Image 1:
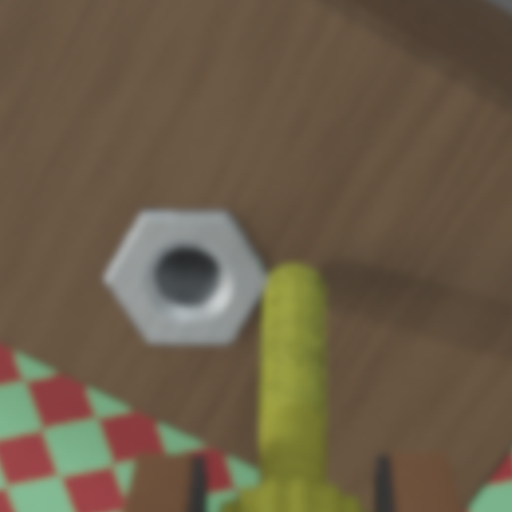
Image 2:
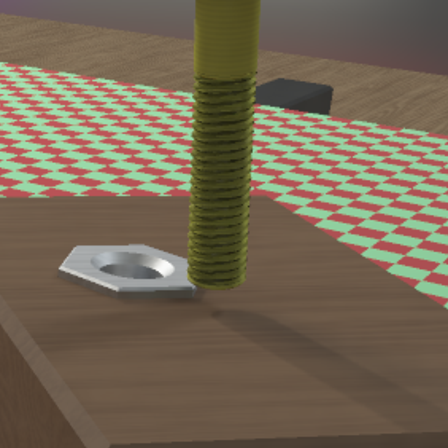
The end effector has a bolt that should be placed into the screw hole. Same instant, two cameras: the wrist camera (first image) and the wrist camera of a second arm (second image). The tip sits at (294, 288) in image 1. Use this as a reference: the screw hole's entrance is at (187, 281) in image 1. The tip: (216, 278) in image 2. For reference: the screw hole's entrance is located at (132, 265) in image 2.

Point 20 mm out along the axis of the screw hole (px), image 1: (178, 352)
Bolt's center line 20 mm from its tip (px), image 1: (293, 381)
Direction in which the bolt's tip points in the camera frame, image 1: [0.01, -0.65, 0.76]
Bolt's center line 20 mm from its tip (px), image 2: (222, 137)
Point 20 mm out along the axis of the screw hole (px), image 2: (148, 128)
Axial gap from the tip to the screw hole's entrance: 2.2 mm
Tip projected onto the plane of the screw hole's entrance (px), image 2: (213, 293)
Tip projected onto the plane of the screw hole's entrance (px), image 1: (294, 280)
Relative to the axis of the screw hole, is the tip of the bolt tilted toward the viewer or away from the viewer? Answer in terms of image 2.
Away
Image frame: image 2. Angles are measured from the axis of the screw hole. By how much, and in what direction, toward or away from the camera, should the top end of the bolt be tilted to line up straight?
7° away from the camera
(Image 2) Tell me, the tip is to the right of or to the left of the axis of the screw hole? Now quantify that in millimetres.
11.6 mm right
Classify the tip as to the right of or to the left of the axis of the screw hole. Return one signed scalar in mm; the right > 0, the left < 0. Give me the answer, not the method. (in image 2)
11.6
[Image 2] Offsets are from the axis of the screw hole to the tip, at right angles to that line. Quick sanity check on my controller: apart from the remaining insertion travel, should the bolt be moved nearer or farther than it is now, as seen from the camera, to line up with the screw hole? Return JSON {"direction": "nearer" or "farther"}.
{"direction": "farther"}
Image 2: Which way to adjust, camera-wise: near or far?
Far.
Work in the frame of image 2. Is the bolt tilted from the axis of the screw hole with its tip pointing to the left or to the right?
Right
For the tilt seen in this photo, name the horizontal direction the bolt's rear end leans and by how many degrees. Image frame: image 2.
Left, 5°
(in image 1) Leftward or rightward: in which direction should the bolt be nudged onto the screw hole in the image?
Leftward
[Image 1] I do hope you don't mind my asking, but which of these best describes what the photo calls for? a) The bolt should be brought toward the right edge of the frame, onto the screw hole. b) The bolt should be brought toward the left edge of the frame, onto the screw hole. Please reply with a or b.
b
